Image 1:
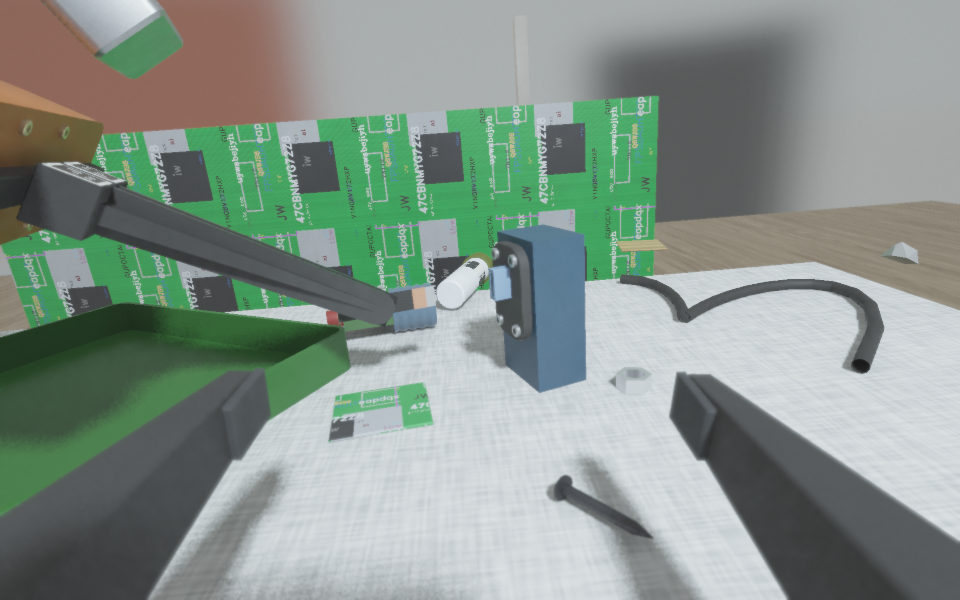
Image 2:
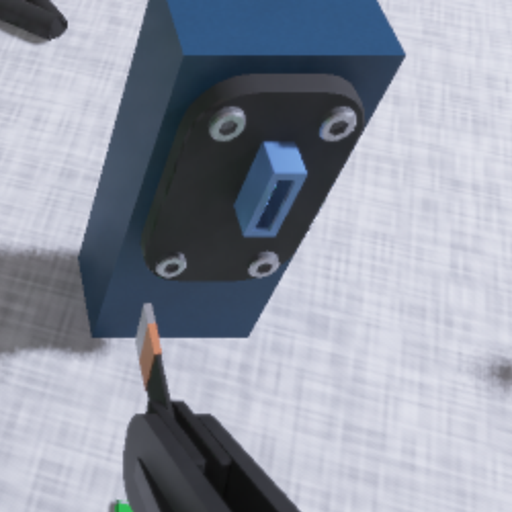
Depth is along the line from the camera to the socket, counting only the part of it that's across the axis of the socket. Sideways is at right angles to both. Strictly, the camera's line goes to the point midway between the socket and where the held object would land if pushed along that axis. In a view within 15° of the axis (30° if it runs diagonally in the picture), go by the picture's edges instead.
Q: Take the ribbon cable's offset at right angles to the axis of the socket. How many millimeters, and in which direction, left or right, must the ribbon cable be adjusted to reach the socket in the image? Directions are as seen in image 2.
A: 23 mm, right
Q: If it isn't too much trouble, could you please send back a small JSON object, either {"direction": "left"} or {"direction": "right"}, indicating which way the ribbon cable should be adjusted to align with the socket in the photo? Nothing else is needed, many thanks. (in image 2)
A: {"direction": "right"}
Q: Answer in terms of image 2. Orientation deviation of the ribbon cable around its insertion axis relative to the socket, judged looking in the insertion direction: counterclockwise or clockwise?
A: counterclockwise
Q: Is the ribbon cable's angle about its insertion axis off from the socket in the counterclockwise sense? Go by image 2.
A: Yes.
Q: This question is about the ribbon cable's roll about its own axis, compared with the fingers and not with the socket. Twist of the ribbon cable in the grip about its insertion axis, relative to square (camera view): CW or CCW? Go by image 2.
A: CCW
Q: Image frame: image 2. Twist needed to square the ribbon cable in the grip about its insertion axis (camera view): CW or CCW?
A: CW
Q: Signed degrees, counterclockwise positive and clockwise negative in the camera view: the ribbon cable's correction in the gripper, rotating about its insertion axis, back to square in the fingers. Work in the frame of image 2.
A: -6°
